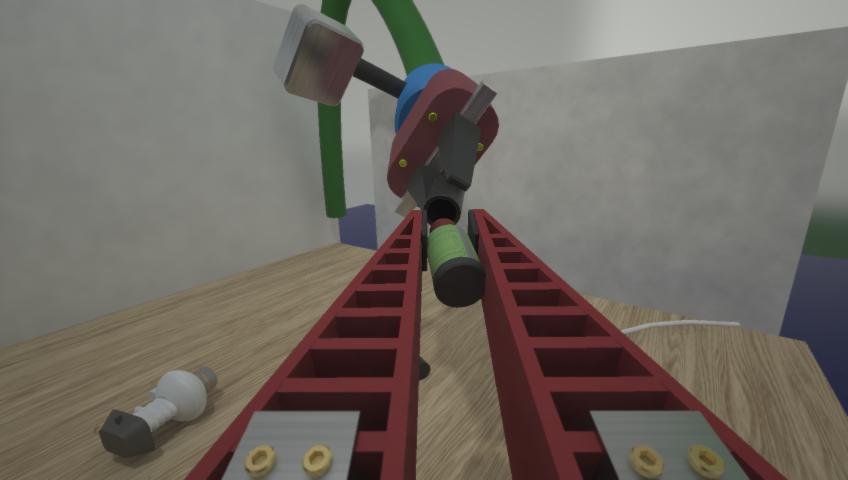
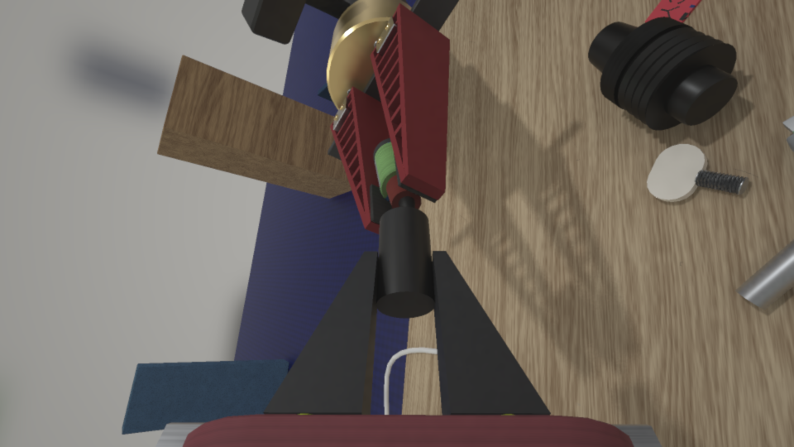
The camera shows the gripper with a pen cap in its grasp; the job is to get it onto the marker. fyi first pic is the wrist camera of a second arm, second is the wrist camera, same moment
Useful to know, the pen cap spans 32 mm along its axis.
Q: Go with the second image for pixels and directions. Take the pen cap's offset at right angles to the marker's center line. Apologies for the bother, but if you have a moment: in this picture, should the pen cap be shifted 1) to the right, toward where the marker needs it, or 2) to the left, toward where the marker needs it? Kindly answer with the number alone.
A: 1
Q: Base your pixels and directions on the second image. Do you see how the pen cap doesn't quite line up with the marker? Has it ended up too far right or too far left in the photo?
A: It's ended up too far left.
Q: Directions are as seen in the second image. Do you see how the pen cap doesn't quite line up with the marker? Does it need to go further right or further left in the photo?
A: It needs to go further right.
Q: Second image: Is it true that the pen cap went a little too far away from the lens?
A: No
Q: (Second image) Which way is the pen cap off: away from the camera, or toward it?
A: toward
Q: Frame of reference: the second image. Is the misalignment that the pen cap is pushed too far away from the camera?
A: No
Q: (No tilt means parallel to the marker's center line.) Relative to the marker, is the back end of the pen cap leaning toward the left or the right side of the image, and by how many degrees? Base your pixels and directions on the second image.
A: Toward the left side, 11.1 degrees
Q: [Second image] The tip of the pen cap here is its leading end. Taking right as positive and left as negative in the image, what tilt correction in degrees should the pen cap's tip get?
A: -11.1°
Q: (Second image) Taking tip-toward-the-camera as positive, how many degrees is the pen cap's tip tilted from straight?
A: 11.0 degrees
